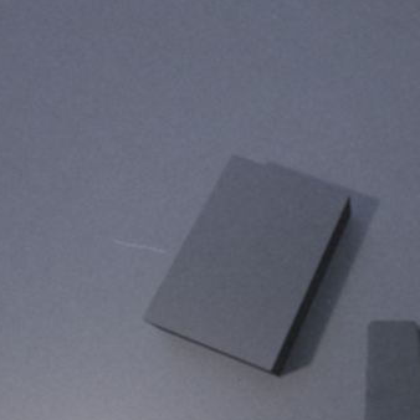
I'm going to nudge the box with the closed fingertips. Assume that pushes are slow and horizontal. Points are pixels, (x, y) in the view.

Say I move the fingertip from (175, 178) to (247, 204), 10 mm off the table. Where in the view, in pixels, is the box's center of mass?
(255, 262)

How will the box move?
It slides, and turns clockwise by about 20° (seen from above).
